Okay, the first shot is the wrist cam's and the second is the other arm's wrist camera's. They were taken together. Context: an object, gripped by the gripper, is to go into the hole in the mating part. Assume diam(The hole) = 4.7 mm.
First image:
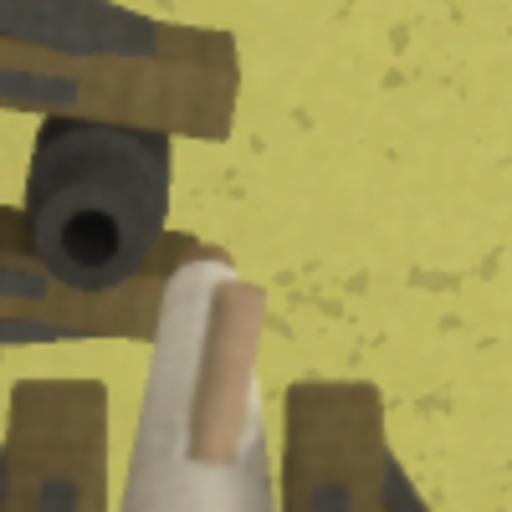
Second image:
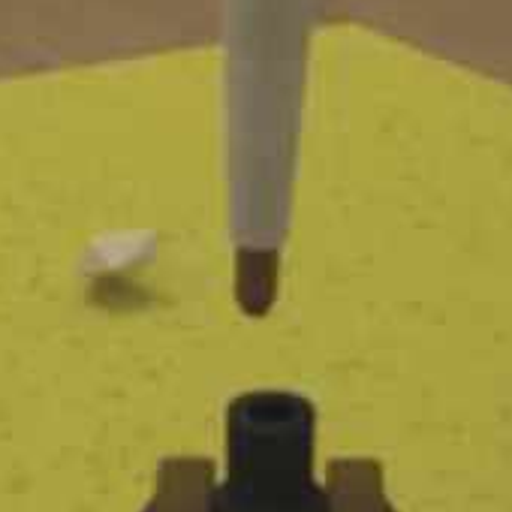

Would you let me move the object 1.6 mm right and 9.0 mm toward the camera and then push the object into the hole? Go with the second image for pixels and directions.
No. Swing the object's back end 2 deg left, pivoting on its tip. Then make that move, and guide it straight in.
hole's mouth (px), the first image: [91, 237]
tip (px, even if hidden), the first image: [206, 261]
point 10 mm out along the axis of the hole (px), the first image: [85, 278]
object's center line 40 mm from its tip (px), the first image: [198, 480]
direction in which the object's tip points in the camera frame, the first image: [0.04, -0.49, 0.87]
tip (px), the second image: [255, 311]
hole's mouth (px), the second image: [270, 410]
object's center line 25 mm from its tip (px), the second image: [265, 63]
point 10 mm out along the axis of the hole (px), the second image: [271, 318]
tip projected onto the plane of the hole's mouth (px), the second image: [255, 368]
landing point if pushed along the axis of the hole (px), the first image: [207, 235]
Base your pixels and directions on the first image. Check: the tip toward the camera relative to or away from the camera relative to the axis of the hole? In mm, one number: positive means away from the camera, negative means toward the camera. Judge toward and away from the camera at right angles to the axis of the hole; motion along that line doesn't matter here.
-0.9
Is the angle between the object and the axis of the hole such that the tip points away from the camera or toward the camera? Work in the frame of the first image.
toward
